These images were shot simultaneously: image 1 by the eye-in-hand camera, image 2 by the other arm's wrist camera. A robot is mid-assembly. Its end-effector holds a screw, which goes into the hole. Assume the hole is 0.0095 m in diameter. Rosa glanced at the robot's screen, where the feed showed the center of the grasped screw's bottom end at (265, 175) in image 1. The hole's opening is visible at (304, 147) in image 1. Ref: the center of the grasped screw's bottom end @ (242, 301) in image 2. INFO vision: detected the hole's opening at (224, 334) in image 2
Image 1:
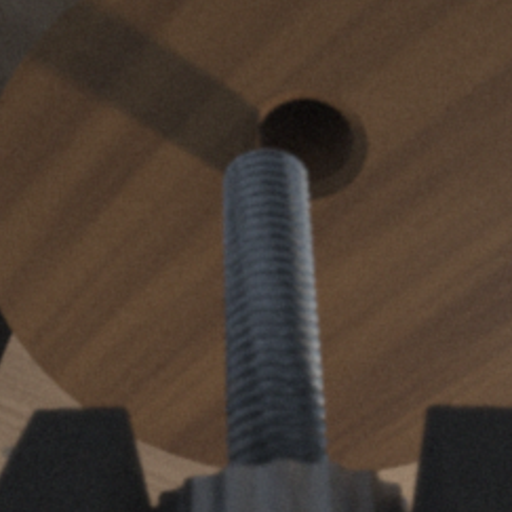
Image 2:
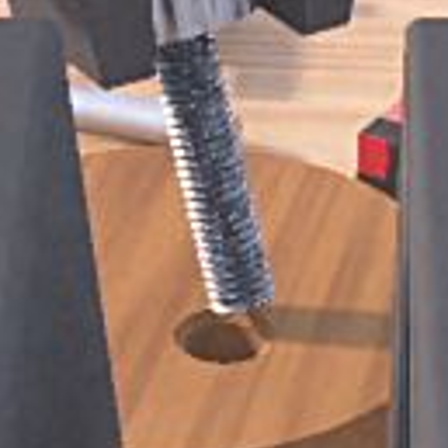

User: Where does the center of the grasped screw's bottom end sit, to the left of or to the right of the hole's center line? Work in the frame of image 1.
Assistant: left

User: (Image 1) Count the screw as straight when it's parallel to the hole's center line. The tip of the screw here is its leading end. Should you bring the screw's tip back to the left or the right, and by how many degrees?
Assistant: The right, 5°

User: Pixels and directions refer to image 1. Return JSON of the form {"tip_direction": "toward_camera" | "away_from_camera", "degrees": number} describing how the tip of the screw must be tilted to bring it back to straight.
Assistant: {"tip_direction": "away_from_camera", "degrees": 18}

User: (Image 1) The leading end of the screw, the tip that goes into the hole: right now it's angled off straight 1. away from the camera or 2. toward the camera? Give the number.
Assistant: 2

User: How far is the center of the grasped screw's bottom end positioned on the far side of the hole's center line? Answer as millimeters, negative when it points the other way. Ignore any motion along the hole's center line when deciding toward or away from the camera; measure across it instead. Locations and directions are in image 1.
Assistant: 2

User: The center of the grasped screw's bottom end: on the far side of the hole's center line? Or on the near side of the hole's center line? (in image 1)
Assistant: far side
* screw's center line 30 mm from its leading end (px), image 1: (277, 460)
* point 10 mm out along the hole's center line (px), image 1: (303, 195)
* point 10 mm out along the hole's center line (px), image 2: (223, 263)
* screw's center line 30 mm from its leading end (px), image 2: (185, 60)
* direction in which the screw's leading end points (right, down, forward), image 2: [0.21, 0.91, 0.35]
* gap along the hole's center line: 2 mm
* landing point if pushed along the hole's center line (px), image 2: (242, 318)
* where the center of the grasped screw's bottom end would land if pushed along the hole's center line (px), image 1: (266, 164)

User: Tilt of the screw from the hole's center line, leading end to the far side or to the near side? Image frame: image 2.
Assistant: near side
